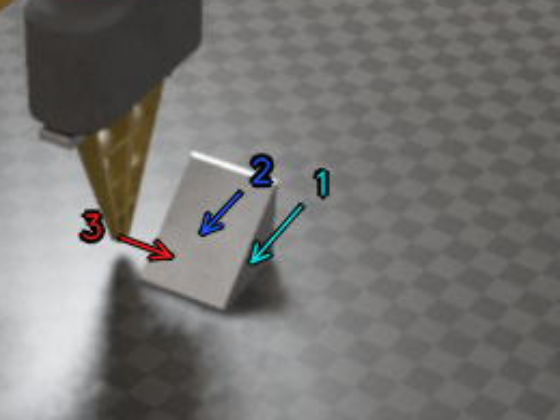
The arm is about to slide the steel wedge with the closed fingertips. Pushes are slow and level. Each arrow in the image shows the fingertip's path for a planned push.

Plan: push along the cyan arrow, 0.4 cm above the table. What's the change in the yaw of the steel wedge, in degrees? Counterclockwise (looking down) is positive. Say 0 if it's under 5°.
-46
